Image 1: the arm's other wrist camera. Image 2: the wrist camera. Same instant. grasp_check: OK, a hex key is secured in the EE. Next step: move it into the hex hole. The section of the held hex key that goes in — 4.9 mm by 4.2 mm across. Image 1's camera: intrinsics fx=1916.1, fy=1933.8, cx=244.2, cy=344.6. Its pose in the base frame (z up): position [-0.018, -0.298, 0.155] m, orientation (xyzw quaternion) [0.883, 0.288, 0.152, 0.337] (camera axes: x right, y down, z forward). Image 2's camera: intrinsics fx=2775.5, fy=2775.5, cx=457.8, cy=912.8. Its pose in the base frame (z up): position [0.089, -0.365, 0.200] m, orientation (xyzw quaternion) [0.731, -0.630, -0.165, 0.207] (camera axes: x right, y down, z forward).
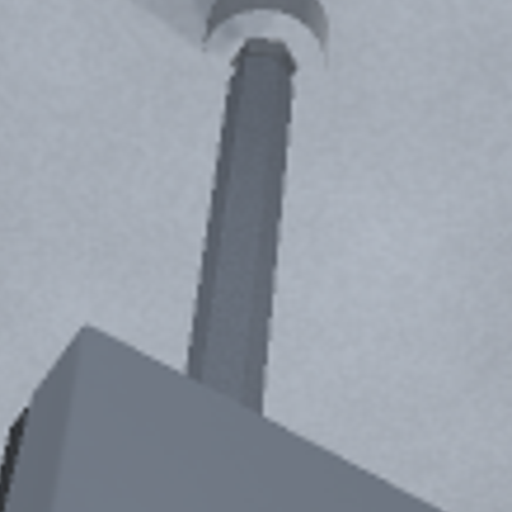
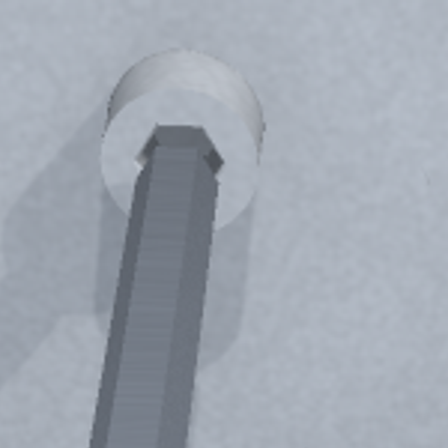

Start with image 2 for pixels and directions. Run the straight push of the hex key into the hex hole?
Yes. It's lined up and straight, so guide it straight in.
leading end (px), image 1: (261, 80)
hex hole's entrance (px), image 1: (263, 66)
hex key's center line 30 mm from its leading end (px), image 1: (231, 328)
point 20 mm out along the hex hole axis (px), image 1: (243, 217)
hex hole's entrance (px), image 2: (179, 163)
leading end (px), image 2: (177, 179)
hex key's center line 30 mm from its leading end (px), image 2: (138, 443)
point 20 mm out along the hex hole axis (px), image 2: (155, 328)
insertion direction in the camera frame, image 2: [-0.01, -0.65, 0.76]
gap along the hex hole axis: 2.1 mm
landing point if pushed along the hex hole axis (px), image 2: (180, 163)
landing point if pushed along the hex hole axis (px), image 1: (263, 66)
